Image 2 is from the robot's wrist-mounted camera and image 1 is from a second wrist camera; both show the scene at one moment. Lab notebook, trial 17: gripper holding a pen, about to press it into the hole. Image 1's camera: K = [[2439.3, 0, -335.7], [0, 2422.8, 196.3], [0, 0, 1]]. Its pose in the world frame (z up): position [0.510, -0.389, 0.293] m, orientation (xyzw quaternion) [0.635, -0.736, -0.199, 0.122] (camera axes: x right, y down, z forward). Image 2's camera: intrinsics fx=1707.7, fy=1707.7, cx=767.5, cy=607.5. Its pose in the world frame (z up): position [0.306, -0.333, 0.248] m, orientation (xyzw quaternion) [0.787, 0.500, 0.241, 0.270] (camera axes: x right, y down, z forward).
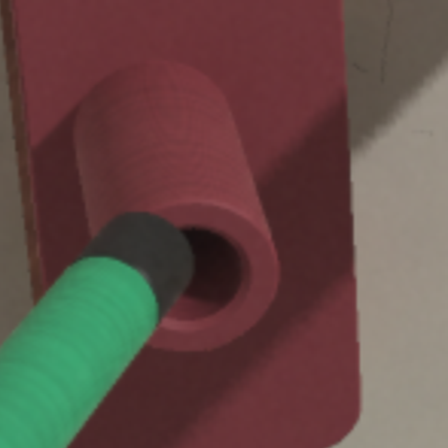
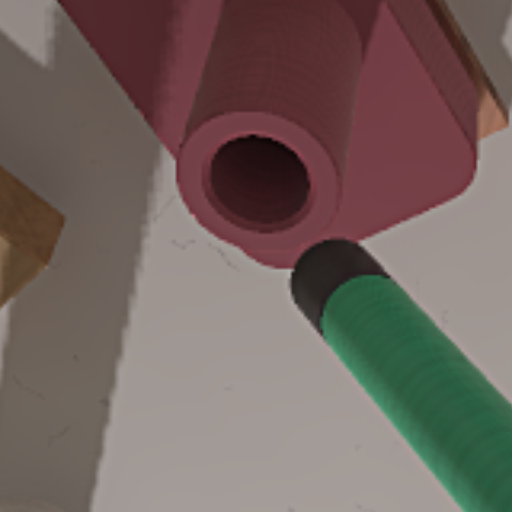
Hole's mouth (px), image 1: (189, 278)
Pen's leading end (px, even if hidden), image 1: (147, 253)
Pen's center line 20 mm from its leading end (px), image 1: (78, 338)
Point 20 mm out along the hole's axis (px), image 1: (213, 373)
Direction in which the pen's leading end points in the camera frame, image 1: [0.48, -0.39, 0.78]
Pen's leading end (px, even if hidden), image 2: (331, 278)
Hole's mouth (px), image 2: (259, 183)
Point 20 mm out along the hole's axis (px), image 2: (238, 272)
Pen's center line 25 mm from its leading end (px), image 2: (408, 366)
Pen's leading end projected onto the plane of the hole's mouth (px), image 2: (338, 231)
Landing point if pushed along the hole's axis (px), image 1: (137, 206)
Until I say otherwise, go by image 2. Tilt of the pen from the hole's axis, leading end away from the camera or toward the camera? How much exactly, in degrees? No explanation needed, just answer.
14° away
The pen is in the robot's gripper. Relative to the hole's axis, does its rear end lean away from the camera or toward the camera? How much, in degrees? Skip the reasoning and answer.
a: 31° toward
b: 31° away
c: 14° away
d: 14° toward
d
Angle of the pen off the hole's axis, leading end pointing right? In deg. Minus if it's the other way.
-21
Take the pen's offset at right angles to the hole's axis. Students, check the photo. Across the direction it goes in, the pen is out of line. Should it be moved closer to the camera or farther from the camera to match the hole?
Closer
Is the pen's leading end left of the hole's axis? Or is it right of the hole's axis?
Right
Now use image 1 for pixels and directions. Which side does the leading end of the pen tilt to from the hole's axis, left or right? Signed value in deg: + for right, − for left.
23
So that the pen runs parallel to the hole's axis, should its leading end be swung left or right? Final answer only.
Left
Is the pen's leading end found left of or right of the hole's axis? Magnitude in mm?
4 mm left
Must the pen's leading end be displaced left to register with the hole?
No
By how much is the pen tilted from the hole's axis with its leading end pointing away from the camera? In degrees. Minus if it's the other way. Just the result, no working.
8
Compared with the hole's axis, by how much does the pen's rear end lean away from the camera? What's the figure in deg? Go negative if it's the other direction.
-8
